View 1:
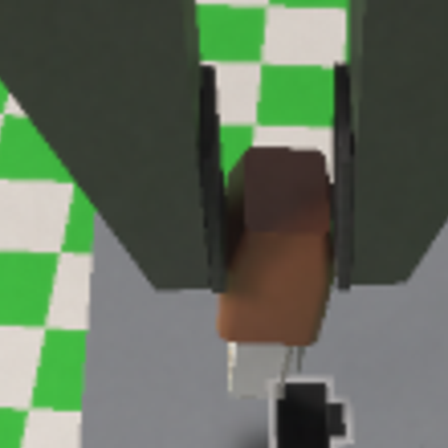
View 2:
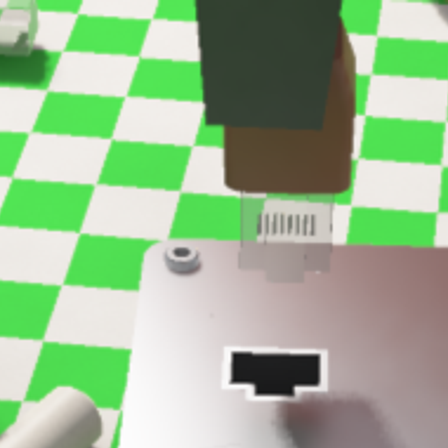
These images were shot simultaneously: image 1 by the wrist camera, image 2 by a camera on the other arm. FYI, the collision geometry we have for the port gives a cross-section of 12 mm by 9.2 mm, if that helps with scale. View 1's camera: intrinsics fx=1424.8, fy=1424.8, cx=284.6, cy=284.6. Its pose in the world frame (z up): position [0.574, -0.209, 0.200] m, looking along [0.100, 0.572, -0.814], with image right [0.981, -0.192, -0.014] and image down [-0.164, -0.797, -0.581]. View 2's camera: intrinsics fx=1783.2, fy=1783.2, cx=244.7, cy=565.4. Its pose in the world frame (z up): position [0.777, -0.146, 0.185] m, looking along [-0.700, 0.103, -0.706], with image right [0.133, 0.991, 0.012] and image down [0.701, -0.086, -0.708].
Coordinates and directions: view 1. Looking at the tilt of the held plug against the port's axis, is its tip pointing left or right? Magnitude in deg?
Left, 8°
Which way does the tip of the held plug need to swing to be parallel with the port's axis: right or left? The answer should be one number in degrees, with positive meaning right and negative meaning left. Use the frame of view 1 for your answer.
8
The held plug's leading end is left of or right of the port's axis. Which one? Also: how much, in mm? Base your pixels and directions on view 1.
Left, 6 mm
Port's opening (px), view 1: [302, 421]
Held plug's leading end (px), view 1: [254, 359]
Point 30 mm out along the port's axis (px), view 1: [300, 291]
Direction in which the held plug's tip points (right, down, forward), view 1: [-0.12, 0.58, 0.81]
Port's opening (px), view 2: [275, 369]
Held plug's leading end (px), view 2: [285, 254]
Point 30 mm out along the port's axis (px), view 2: [281, 175]
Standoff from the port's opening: 14 mm
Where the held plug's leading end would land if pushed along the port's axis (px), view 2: [282, 342]
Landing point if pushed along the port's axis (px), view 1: [257, 417]
